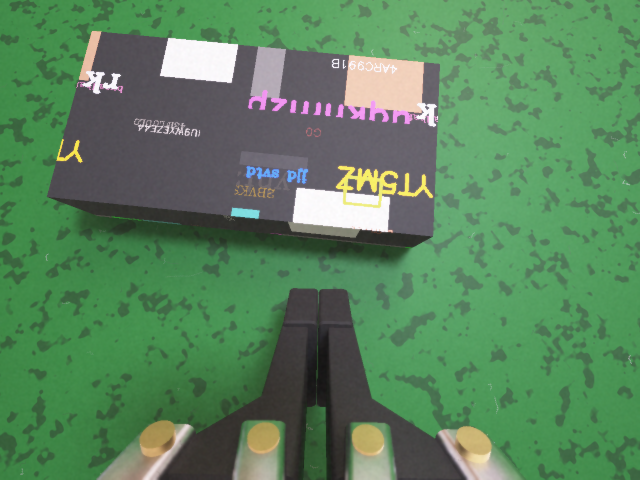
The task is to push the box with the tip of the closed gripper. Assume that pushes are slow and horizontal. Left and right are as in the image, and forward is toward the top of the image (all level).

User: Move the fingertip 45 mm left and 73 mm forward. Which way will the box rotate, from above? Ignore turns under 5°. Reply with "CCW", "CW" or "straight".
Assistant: CW

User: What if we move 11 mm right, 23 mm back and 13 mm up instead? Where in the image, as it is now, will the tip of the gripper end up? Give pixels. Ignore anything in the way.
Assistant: [360, 422]
